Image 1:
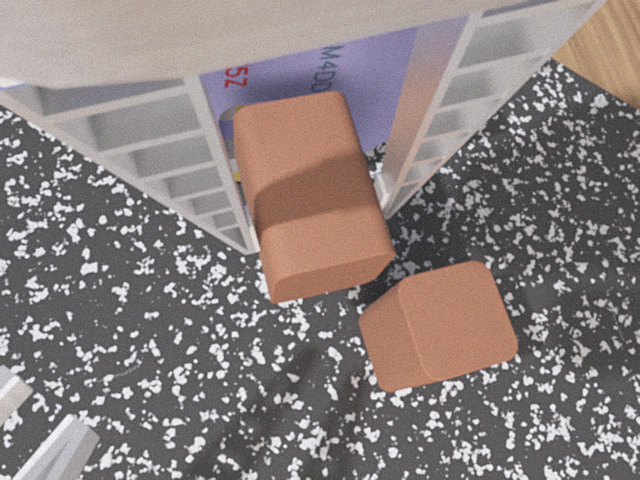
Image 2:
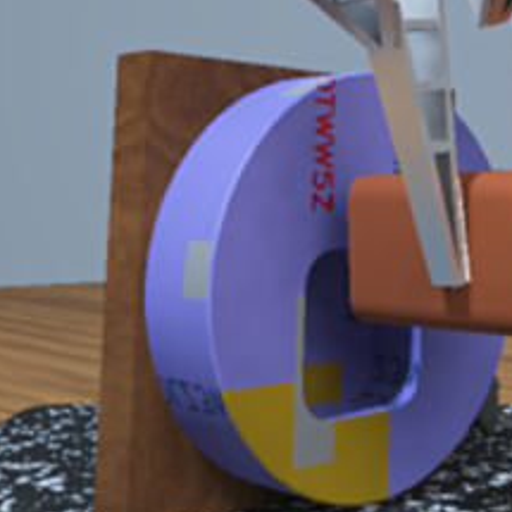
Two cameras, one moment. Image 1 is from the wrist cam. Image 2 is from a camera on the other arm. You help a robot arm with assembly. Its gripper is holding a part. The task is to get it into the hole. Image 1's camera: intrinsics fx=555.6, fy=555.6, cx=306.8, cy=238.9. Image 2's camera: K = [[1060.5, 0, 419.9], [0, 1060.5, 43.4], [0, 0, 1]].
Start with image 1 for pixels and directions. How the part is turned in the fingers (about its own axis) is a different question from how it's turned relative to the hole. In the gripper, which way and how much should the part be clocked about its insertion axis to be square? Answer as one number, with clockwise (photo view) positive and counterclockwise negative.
-6°
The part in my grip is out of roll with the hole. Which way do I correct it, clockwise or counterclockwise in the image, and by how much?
Clockwise, by 3°.
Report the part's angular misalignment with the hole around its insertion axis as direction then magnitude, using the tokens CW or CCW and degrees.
CCW 3
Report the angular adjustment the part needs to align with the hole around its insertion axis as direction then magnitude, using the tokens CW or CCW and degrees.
CW 3
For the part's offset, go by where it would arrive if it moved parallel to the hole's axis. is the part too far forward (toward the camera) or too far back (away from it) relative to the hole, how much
too far forward, 21.2 mm
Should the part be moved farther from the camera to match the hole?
Yes
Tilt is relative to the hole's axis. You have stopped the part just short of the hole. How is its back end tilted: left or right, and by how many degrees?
Right, 2°
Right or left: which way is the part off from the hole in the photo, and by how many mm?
Right, 4.5 mm
